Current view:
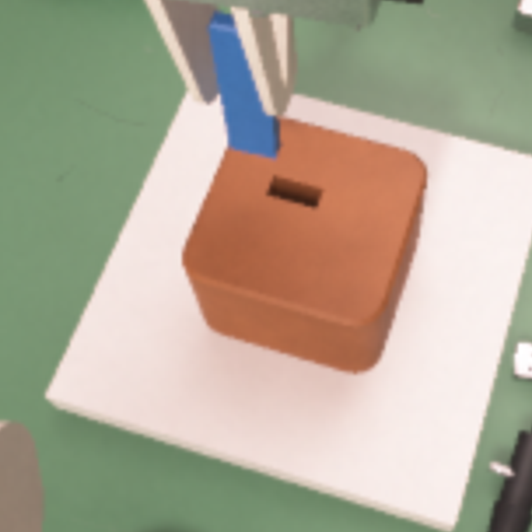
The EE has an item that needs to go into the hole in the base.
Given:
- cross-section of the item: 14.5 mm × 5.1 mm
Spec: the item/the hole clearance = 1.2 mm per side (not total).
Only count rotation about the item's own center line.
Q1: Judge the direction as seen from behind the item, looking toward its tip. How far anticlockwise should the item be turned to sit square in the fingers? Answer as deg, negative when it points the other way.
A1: 0
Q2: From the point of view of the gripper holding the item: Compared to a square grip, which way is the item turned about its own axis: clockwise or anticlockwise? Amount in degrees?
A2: 0°
